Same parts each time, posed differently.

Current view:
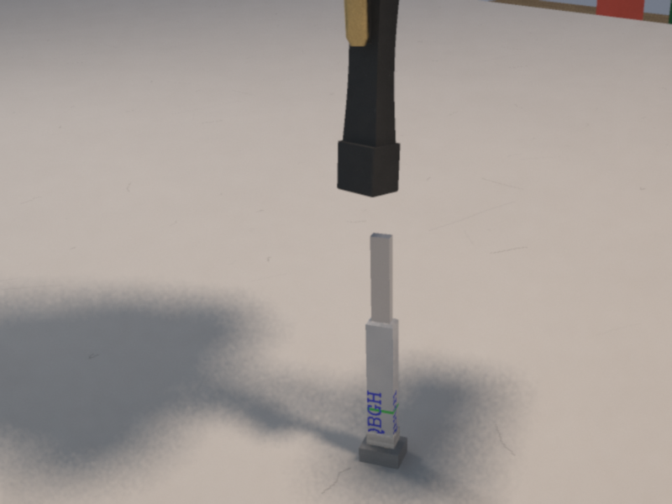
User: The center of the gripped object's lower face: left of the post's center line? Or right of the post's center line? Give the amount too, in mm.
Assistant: 3.4 mm left
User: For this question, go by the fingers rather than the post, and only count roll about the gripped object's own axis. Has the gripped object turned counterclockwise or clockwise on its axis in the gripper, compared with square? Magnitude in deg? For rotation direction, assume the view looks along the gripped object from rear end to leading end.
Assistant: 24 degrees clockwise
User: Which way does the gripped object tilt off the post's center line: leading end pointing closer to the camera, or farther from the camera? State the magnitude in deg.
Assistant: 5 degrees closer
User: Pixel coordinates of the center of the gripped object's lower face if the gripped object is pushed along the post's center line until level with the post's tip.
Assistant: [368, 238]
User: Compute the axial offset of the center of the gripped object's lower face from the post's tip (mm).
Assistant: 13.1

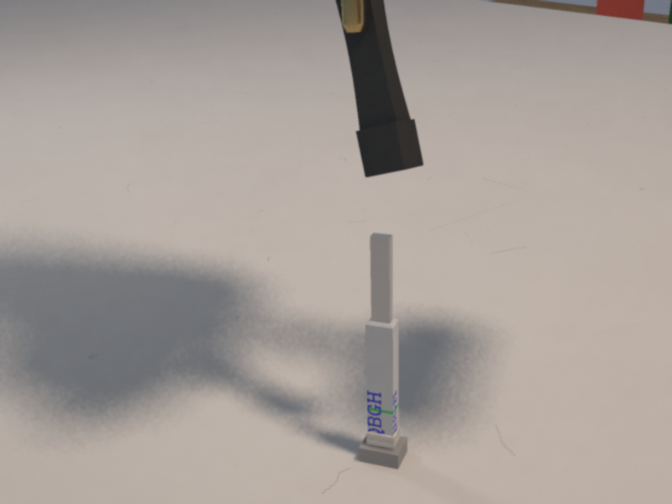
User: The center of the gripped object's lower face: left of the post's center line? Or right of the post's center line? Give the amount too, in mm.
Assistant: 3.5 mm right
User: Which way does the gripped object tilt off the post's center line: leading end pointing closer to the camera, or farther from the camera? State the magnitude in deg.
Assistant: 17 degrees closer
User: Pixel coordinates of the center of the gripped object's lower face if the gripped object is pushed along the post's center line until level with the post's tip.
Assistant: [394, 228]
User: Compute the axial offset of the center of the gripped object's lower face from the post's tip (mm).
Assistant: 15.7

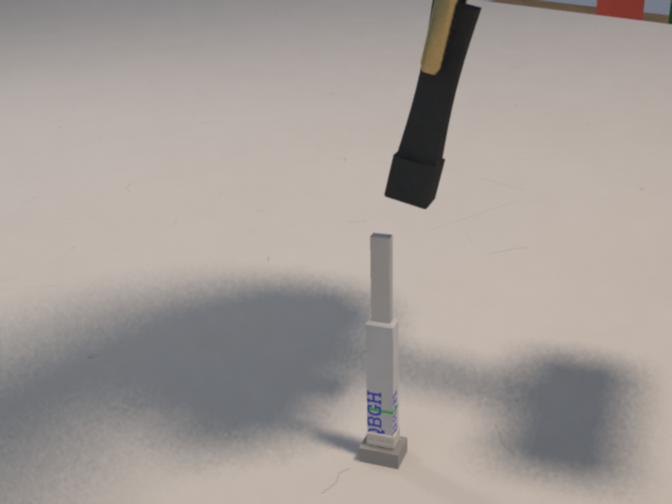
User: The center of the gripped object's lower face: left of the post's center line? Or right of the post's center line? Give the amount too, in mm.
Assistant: 7.6 mm right
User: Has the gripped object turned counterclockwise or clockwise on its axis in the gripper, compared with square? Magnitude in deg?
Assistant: 0 degrees
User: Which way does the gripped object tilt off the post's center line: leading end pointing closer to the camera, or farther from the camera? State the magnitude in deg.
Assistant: 3 degrees farther
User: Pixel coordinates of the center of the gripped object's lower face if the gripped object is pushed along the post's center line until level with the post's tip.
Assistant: [409, 208]
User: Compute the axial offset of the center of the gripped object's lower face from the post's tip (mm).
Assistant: 3.2

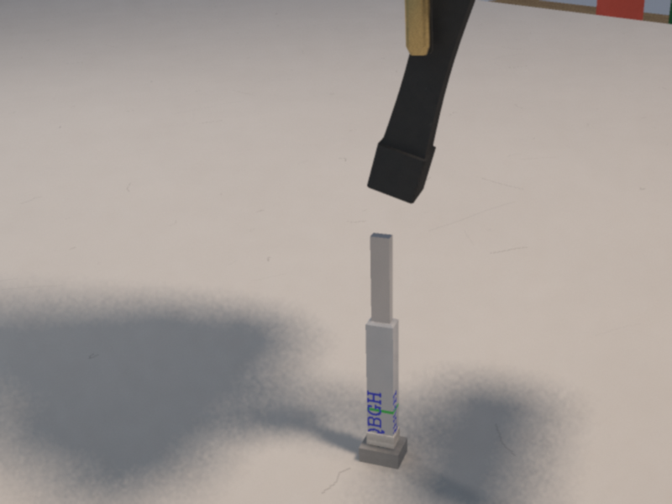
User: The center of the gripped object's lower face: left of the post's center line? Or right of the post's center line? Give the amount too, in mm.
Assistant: 3.6 mm right
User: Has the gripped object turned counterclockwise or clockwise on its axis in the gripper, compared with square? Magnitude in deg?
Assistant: 1 degree counterclockwise
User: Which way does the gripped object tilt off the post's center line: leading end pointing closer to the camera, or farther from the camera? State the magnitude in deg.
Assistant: 10 degrees farther
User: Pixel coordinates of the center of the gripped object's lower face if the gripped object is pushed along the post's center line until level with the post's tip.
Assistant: [395, 237]
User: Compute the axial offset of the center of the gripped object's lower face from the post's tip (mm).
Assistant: 13.4

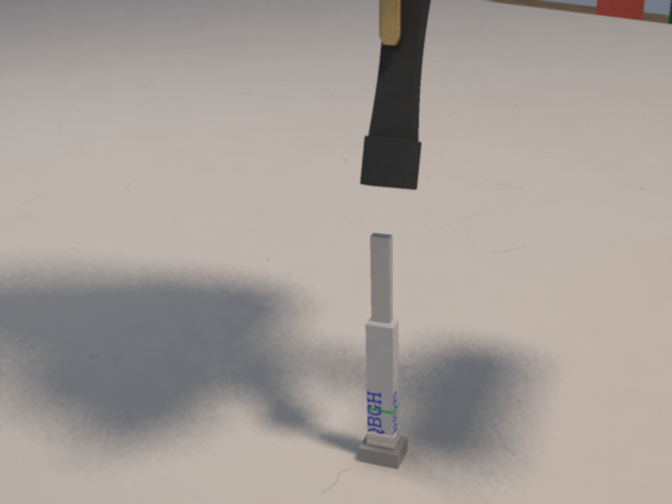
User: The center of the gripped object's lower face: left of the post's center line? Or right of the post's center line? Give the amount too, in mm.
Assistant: 2.0 mm right
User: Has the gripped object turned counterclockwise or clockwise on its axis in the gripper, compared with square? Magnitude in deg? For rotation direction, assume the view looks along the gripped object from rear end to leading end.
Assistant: 0 degrees
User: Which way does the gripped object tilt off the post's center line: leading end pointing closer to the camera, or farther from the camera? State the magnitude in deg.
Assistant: 20 degrees closer
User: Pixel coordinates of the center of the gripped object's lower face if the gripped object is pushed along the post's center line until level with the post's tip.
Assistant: [389, 236]
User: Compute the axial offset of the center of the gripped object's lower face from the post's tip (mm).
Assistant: 13.4

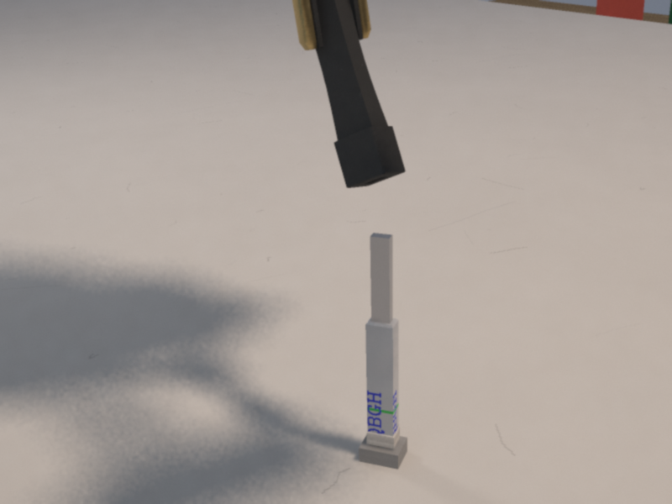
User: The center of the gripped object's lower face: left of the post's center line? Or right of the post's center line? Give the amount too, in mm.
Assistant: 1.1 mm left
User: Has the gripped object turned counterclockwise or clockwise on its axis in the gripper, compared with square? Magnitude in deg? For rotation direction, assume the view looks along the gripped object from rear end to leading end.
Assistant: 29 degrees counterclockwise
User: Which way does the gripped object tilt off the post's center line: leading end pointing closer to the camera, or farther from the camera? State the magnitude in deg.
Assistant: 25 degrees closer
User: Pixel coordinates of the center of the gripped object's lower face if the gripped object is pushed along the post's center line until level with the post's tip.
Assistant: [377, 236]
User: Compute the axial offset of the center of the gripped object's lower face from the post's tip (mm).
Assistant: 15.2
